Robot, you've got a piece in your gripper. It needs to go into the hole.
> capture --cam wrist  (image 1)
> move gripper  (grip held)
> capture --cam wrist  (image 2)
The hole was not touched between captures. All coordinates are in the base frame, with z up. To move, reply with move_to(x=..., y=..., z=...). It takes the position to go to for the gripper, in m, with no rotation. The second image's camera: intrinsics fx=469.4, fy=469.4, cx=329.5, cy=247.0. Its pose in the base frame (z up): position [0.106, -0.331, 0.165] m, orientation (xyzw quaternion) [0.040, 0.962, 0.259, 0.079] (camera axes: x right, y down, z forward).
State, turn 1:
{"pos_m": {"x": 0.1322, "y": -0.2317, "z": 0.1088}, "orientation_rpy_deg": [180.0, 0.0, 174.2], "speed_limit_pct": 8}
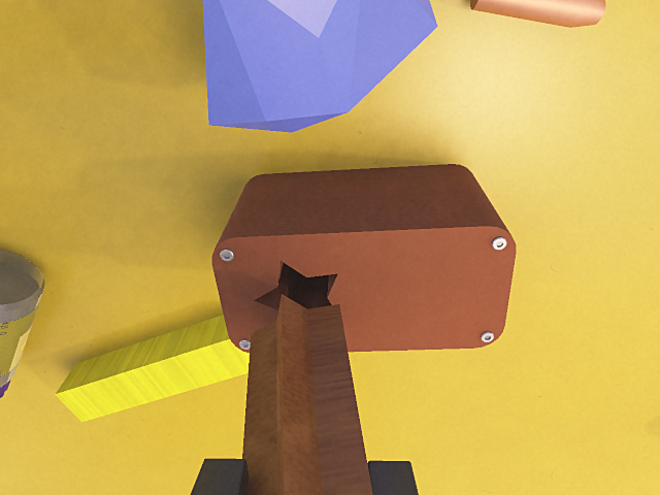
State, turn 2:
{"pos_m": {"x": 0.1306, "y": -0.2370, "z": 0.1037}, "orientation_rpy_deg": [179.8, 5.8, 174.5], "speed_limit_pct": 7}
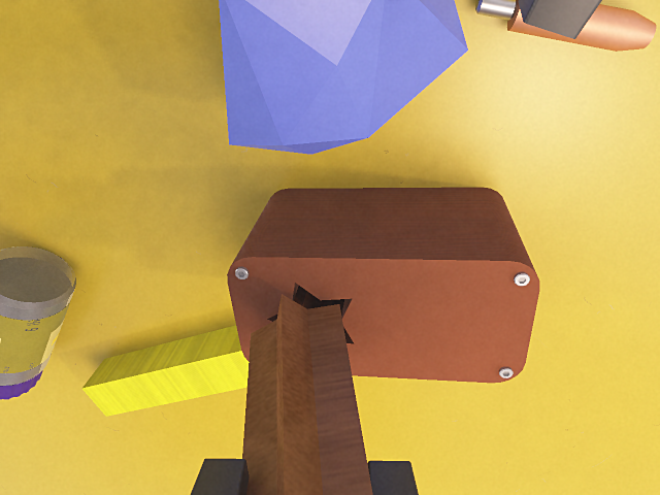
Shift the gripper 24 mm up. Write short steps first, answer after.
Now at {"x": 0.1306, "y": -0.2370, "z": 0.1037}
Move by {"x": 0.0000, "y": 0.0000, "z": 0.0240}
x: 0.1306 + 0.0000 = 0.1306
y: -0.2370 + 0.0000 = -0.2370
z: 0.1037 + 0.0240 = 0.1277
Final answer: move_to(x=0.1306, y=-0.2370, z=0.1277)
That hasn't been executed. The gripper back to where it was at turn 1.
move_to(x=0.1322, y=-0.2317, z=0.1088)
